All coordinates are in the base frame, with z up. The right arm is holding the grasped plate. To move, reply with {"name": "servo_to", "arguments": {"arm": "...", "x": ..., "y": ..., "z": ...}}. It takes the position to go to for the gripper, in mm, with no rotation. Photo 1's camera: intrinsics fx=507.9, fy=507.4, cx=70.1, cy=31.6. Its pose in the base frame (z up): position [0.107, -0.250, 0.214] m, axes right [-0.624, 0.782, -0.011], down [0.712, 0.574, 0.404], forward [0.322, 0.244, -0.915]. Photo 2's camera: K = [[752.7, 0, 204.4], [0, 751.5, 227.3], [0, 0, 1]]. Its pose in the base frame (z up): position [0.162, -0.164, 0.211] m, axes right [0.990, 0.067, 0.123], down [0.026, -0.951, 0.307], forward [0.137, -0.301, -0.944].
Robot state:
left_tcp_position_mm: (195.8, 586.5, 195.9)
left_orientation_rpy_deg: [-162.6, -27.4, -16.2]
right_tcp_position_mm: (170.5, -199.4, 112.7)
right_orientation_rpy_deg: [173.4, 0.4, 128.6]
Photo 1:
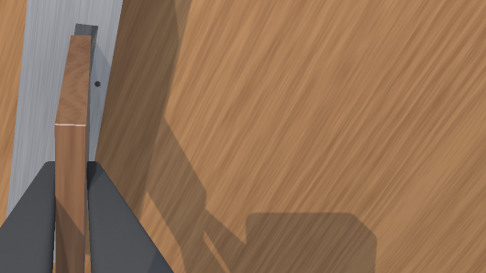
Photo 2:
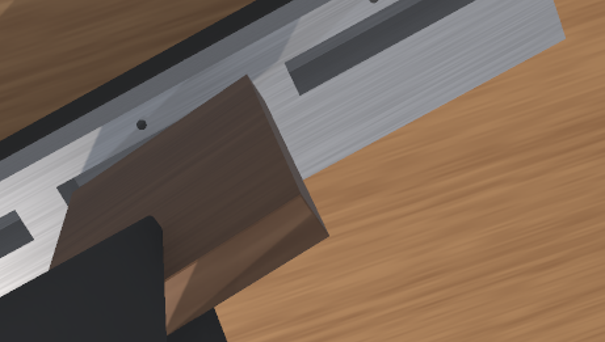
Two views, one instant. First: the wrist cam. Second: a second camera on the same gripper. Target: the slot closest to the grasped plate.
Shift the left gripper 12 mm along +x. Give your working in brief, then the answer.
Now at (195.8, 586.5, 195.9)
Move by (12.0, 0.0, 0.0)
x: 195.8 + 12.0 = 207.8
y: 586.5 + 0.0 = 586.5
z: 195.9 + 0.0 = 195.9
=> {"name": "servo_to", "arguments": {"arm": "left", "x": 207.8, "y": 586.5, "z": 195.9}}

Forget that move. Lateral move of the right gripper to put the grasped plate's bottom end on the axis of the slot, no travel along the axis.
{"name": "servo_to", "arguments": {"arm": "right", "x": 169.0, "y": -201.4, "z": 112.7}}
